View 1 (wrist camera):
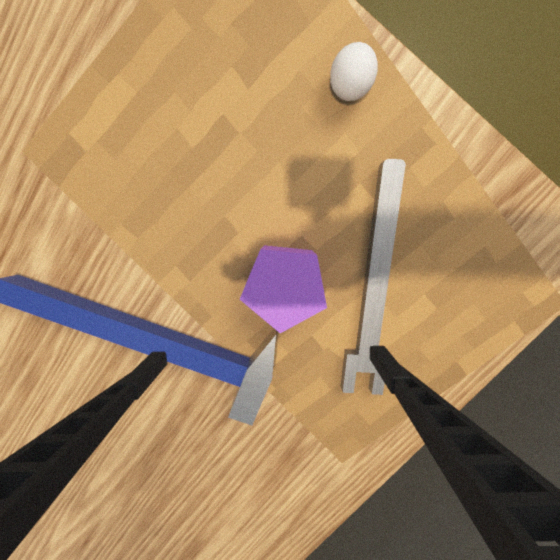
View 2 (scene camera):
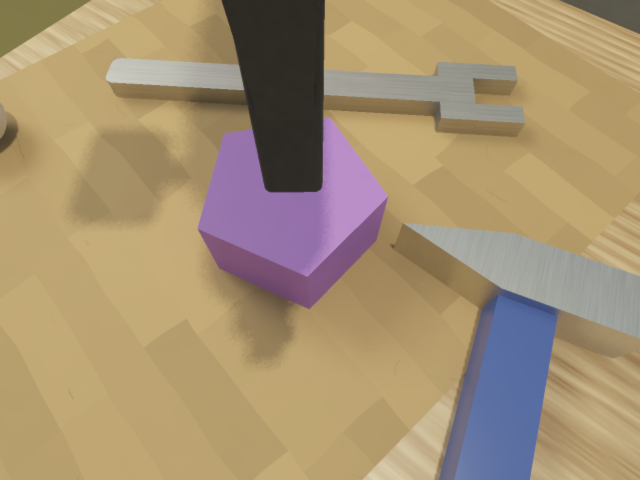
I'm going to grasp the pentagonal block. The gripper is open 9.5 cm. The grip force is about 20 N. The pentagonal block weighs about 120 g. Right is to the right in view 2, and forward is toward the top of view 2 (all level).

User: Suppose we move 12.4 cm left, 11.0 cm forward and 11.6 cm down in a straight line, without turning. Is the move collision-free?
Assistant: Yes.
